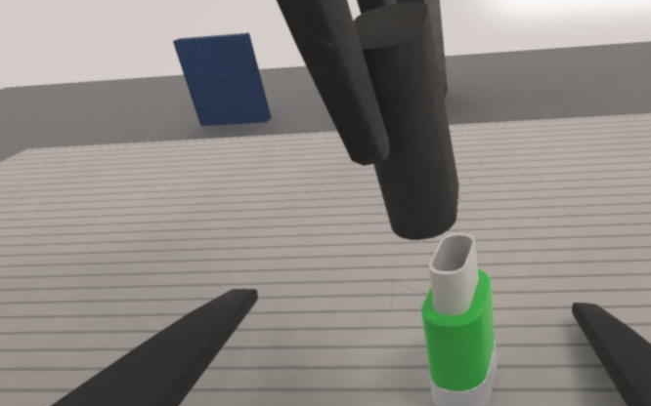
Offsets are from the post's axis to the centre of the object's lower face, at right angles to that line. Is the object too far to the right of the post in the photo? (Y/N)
N

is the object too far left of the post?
yes

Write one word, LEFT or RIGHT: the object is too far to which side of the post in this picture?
LEFT

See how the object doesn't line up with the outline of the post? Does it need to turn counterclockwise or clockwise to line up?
clockwise

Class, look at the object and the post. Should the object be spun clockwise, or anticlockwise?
clockwise

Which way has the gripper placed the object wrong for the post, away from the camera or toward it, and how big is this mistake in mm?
Toward the camera, 15 mm.

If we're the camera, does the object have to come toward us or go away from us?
away from us

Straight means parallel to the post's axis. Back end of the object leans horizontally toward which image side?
Left

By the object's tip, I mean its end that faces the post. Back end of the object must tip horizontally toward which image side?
Right

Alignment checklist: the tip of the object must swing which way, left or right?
left

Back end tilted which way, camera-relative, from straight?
Toward the camera.
